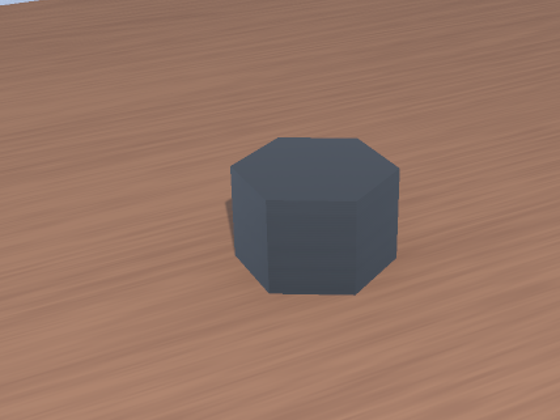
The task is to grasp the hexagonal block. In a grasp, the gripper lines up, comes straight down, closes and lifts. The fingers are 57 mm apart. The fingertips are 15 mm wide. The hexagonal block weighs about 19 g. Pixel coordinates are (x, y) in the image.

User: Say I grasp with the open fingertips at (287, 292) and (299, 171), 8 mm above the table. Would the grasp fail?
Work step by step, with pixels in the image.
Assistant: Way in: clear.
The fingers overlap it by 15 mm from their tips.
Width at the pads: 32 mm
Once gripped, the pads press on it head-on.
Weight: about 19 g
Center of mass: (315, 213), 5 mm horizontally from the middle of where it's gripped
The pads can hold that.
Answer: No.
